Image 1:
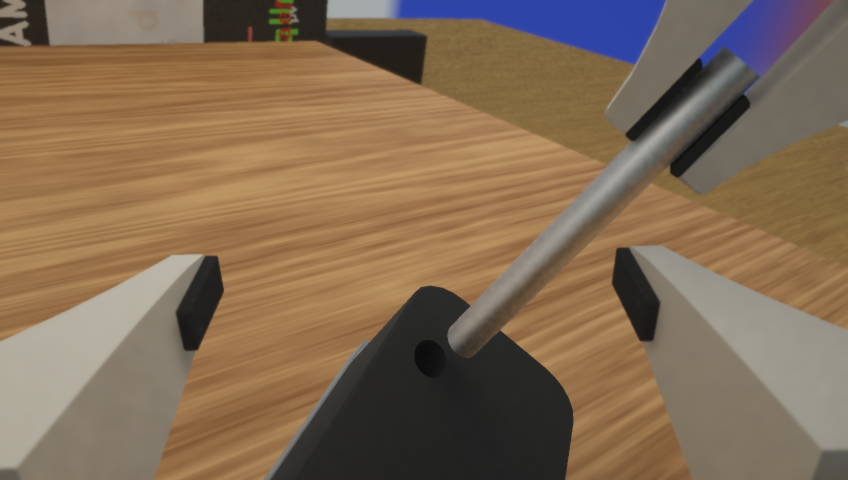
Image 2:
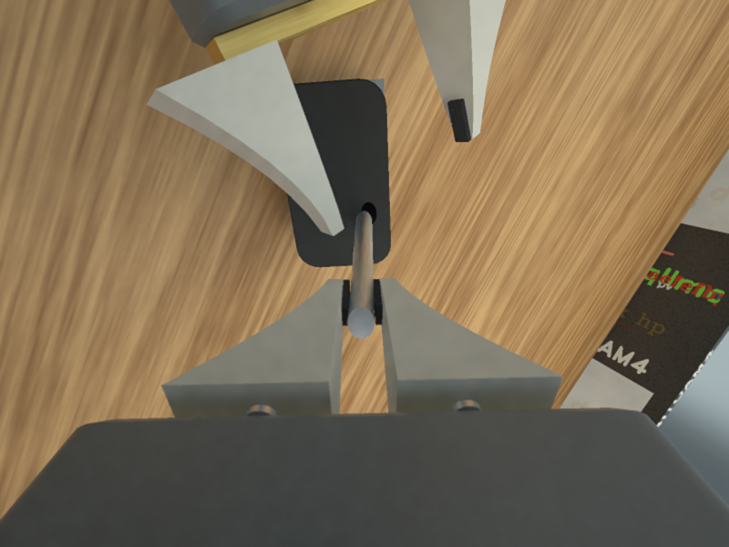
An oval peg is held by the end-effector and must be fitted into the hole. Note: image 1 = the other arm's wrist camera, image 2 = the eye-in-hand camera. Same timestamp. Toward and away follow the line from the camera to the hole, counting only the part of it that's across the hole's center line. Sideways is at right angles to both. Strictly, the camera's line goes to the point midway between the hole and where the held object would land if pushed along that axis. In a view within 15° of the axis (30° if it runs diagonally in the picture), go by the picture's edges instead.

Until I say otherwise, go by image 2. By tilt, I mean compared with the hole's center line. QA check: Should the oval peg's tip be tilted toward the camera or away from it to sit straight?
The tip should be tilted 3° away from the camera.

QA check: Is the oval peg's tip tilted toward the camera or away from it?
The tip is tilted 3° toward the camera.

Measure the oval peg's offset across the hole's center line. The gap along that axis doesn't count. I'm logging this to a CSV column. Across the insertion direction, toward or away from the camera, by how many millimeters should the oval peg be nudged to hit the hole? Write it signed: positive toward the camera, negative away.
2

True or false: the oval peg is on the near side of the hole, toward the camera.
False

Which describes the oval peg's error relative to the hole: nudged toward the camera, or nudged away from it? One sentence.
It's nudged away from the camera.

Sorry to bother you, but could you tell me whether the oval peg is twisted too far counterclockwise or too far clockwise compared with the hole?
Clockwise

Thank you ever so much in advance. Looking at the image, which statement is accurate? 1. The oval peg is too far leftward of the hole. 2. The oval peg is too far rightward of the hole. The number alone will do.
1

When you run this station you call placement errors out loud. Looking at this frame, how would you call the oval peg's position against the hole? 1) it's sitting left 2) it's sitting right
1

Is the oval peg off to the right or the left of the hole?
It's off to the left.
